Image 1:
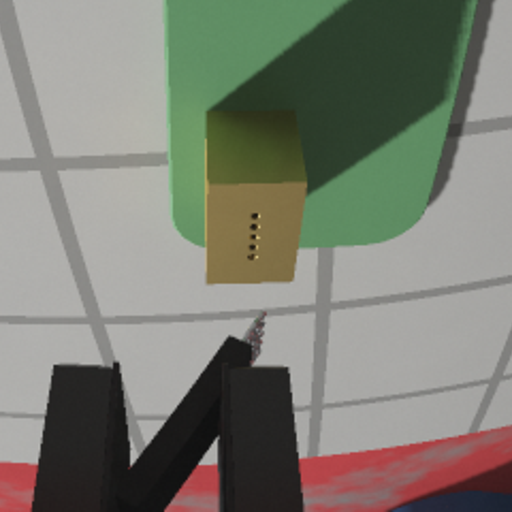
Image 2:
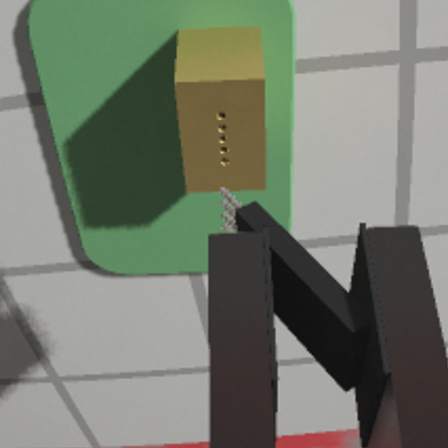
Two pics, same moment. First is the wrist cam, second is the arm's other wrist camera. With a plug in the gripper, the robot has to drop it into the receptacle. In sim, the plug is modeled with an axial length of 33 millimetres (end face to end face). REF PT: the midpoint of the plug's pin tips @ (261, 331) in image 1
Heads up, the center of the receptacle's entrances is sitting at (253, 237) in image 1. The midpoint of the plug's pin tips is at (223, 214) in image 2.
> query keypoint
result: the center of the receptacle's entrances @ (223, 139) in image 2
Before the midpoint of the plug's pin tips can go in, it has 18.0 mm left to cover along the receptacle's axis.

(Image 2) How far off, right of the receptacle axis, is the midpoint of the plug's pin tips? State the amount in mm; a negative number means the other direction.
0.0

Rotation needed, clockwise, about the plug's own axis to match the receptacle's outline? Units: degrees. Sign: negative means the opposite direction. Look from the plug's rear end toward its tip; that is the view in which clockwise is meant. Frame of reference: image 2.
0

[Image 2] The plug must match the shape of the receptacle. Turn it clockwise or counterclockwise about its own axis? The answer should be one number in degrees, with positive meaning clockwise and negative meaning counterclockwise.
0

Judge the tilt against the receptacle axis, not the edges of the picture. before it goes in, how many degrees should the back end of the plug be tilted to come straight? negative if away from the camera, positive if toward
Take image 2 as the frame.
-3°

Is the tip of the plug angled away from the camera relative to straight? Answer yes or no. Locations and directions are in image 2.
yes

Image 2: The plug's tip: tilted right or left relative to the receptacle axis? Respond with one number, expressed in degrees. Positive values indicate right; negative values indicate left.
-32

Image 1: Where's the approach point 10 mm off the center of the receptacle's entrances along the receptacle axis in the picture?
(257, 287)

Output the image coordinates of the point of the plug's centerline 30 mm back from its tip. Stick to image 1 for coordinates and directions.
(141, 499)

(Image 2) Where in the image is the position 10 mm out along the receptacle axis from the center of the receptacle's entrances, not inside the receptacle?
(223, 178)

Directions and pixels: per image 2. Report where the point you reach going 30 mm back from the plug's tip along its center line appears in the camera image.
(345, 343)

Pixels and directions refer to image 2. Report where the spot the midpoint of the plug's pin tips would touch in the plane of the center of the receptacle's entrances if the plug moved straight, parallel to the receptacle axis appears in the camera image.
(223, 139)

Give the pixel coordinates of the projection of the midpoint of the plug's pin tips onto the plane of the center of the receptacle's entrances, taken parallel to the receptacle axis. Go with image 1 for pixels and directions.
(253, 237)
